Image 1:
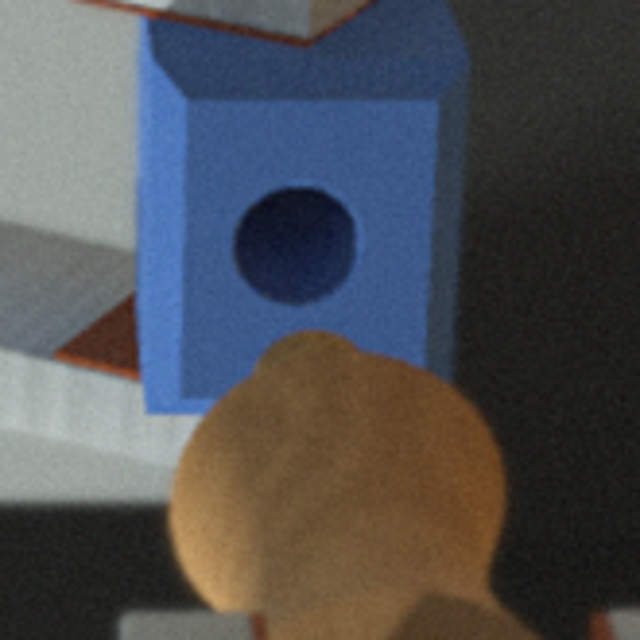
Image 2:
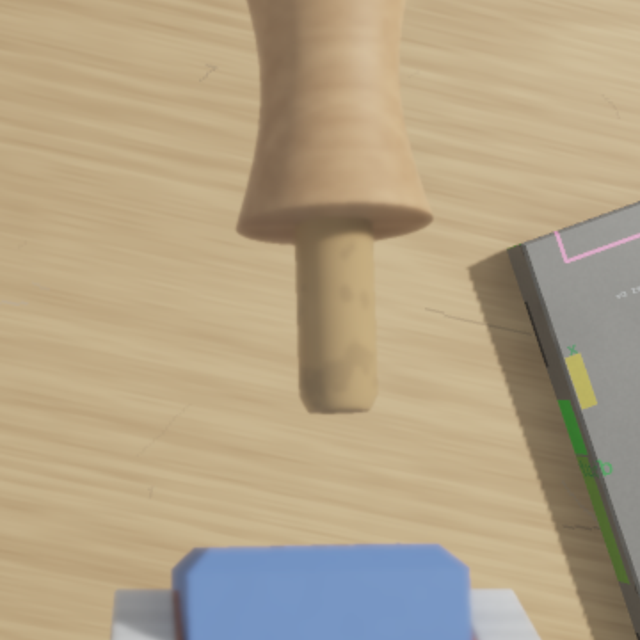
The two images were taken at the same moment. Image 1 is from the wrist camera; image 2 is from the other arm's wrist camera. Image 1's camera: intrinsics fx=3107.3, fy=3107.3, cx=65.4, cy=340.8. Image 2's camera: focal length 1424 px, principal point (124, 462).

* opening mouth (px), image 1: (297, 245)
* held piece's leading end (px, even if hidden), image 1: (309, 375)
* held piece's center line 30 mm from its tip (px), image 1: (357, 596)
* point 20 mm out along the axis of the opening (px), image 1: (324, 364)
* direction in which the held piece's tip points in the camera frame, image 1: [-0.02, -0.39, 0.92]
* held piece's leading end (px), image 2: (338, 411)
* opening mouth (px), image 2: (305, 546)
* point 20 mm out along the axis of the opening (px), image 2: (299, 343)
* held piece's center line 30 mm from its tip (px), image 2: (330, 111)
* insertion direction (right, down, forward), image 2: [0.02, 1.00, -0.05]
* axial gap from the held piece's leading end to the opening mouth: 13.2 mm
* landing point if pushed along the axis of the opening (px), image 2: (342, 545)
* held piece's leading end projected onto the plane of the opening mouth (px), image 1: (292, 296)

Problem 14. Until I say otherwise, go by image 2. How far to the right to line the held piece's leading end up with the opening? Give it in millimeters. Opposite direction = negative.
-3.7

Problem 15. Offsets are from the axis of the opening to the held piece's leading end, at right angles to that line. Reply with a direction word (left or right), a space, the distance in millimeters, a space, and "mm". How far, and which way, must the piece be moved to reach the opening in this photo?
left 3.7 mm

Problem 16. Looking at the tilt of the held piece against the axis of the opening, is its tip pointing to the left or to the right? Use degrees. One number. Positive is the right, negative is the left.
0

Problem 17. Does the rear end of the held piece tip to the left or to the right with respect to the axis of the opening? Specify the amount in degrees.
0°

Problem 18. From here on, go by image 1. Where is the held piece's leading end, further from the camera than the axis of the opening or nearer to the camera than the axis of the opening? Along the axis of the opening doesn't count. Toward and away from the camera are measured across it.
further

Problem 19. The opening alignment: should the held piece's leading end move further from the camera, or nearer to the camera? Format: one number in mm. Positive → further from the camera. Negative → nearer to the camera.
-3.5
